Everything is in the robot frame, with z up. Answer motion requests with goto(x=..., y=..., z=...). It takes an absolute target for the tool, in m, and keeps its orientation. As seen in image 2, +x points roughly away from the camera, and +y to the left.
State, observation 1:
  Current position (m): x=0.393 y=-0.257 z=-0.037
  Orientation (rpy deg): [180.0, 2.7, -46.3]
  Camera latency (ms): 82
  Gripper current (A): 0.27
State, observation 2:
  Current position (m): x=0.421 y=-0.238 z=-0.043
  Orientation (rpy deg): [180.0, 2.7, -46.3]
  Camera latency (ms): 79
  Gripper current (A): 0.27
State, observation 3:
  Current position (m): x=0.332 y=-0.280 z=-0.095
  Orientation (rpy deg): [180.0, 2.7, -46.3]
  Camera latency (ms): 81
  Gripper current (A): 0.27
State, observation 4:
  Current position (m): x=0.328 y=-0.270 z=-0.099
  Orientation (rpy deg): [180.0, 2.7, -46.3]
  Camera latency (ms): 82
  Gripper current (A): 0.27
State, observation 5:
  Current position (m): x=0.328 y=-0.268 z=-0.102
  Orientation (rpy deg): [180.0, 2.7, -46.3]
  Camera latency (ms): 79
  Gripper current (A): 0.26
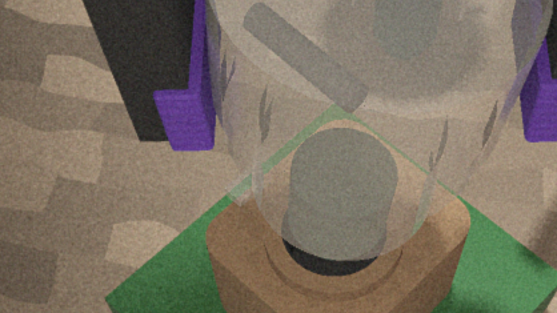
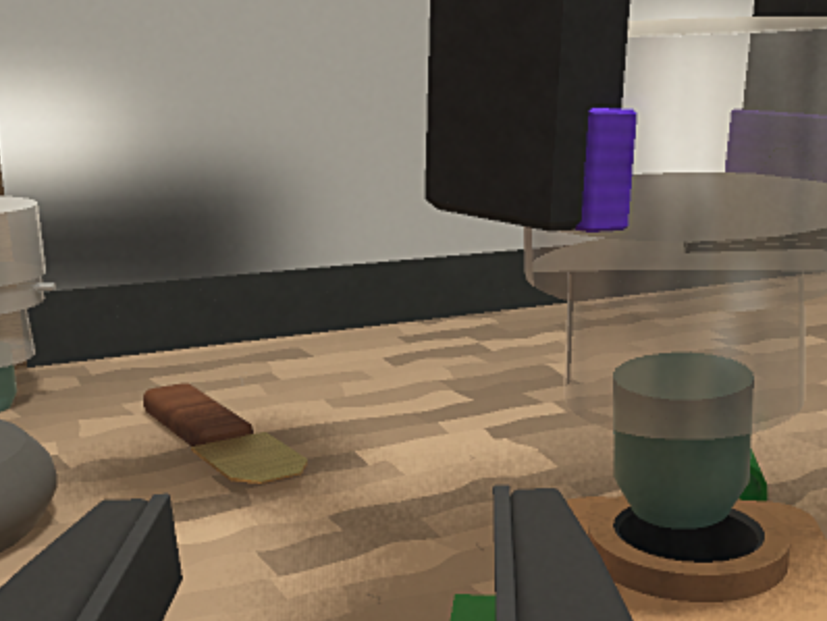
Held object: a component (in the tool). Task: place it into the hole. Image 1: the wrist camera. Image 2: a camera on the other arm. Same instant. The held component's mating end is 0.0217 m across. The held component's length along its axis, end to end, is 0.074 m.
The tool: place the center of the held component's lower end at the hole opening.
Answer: goto(x=0.327, y=-0.269, z=-0.105)

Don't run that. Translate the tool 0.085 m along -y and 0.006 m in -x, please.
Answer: goto(x=0.322, y=-0.353, z=-0.102)
